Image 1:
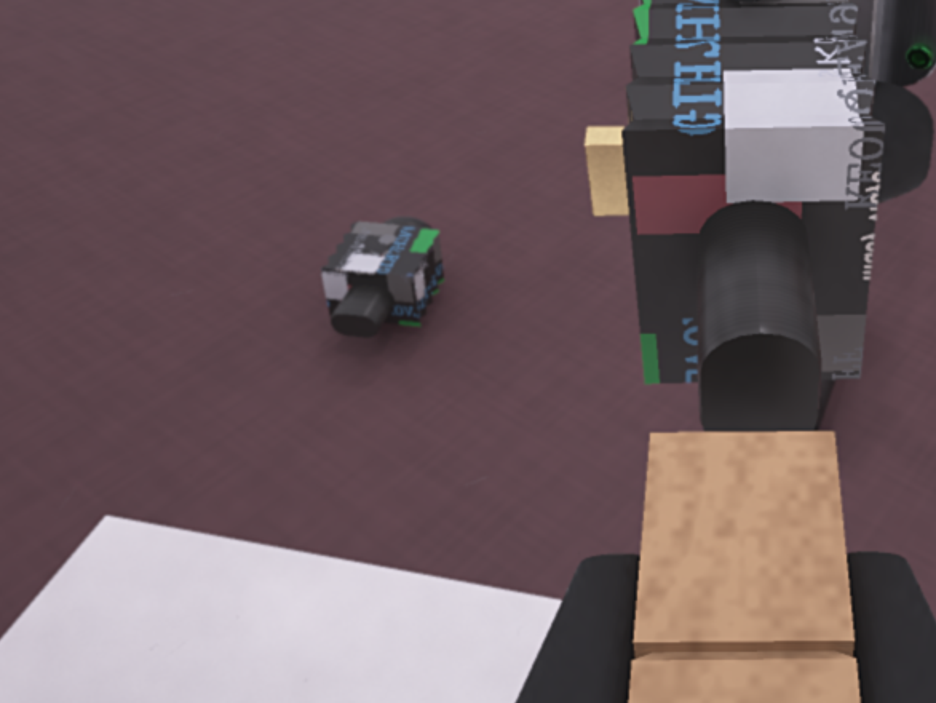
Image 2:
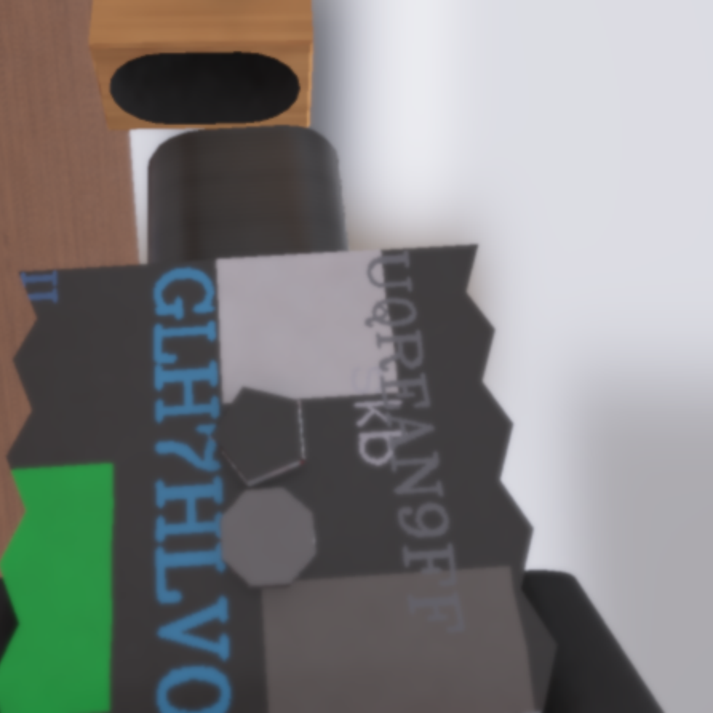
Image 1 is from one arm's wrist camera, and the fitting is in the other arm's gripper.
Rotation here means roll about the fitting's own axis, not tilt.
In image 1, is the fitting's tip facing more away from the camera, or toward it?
Toward
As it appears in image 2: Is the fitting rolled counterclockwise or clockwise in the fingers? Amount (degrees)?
0.0°
